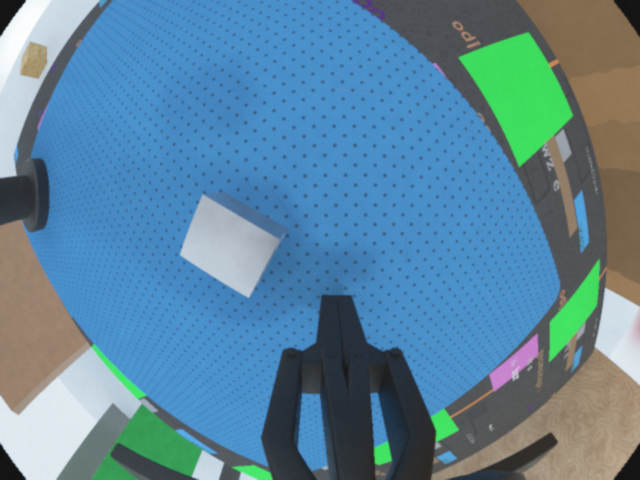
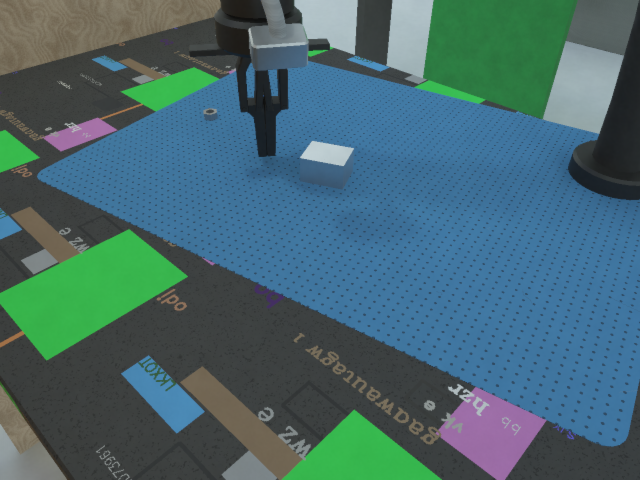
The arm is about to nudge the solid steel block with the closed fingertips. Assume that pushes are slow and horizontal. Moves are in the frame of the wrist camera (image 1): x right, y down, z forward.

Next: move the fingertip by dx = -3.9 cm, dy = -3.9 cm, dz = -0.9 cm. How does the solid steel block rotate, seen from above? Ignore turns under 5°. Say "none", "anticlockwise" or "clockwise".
anticlockwise

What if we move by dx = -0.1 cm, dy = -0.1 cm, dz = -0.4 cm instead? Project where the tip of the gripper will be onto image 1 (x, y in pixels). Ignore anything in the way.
(334, 307)
